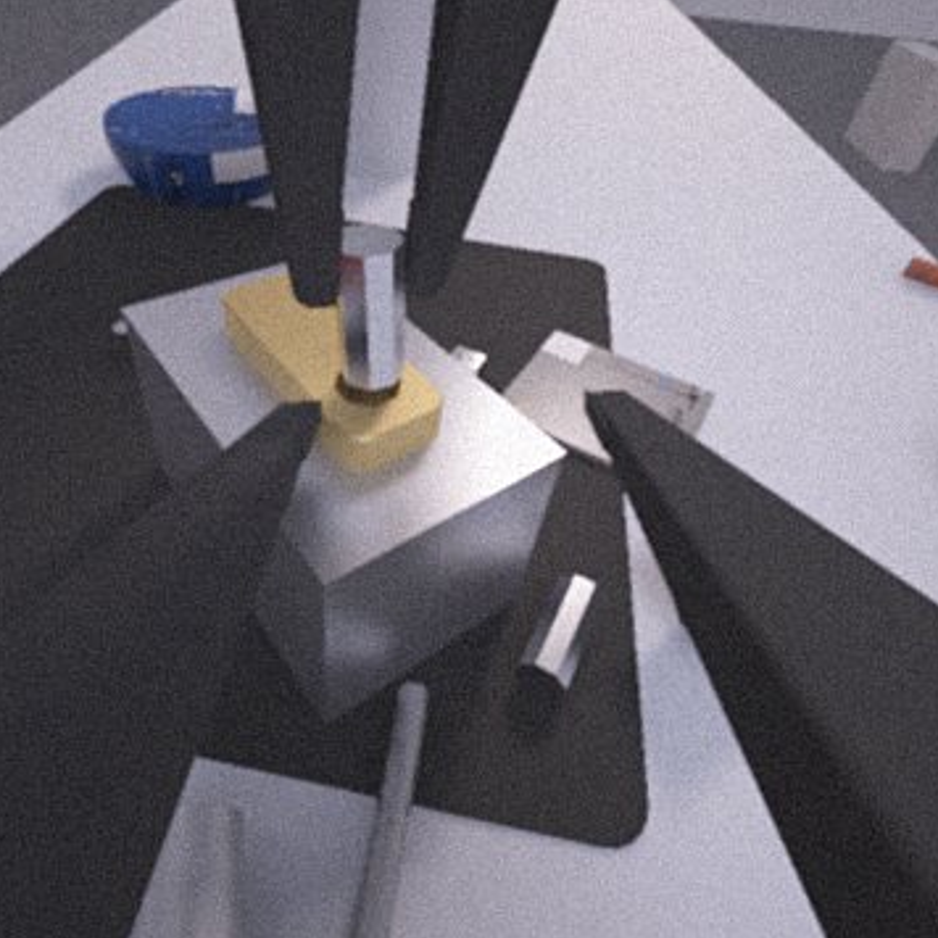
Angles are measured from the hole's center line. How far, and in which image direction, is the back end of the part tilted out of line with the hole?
4.4° to the left
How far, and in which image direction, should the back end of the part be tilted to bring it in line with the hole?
4.4° to the right
